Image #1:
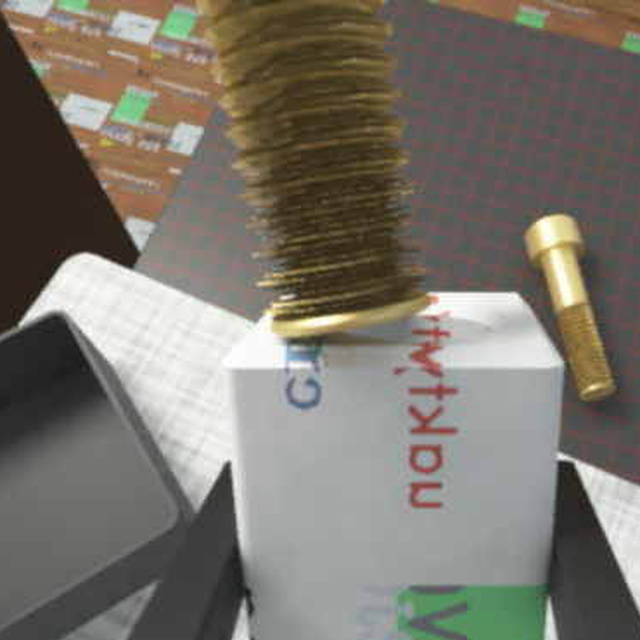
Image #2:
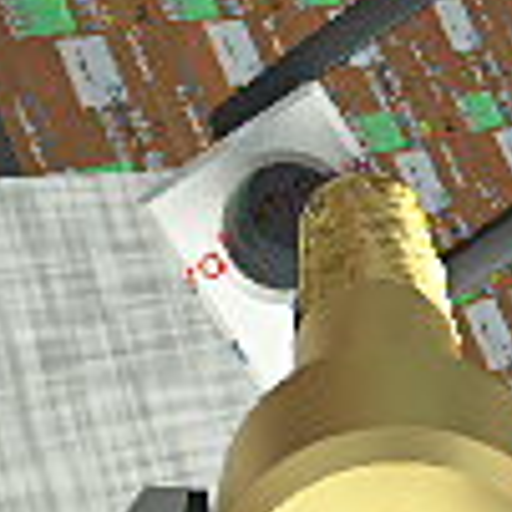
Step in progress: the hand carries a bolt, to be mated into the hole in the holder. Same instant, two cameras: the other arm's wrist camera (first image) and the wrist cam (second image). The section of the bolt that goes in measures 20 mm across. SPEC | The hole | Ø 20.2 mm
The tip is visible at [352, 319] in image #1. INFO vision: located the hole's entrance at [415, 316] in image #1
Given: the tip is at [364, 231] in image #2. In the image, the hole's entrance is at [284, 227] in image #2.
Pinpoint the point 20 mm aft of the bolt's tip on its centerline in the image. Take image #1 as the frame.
[319, 139]

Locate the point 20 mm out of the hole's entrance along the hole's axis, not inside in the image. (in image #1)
[414, 153]

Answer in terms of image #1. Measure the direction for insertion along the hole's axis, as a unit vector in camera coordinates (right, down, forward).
[0.00, 0.94, 0.35]

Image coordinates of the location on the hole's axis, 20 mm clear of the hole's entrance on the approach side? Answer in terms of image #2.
[278, 241]

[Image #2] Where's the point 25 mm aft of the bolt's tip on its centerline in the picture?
[368, 283]

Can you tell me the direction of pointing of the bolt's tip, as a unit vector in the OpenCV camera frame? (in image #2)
[0.00, -0.21, 0.98]

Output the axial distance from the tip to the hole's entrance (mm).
1.9

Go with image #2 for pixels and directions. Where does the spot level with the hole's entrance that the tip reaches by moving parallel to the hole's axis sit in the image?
[363, 230]

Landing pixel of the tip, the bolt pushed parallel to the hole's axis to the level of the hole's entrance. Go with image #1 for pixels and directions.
[353, 335]

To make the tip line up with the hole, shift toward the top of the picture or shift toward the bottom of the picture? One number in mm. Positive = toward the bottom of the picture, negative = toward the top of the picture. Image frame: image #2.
-0.4

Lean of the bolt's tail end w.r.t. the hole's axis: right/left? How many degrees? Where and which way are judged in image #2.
0 degrees

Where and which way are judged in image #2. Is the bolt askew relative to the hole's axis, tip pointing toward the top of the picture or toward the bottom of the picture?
up

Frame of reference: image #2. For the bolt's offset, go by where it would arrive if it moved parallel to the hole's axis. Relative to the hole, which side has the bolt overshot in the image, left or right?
Right

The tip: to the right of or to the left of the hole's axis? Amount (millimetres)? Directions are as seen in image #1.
7.7 mm left

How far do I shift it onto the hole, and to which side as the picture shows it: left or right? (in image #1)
7.7 mm to the right
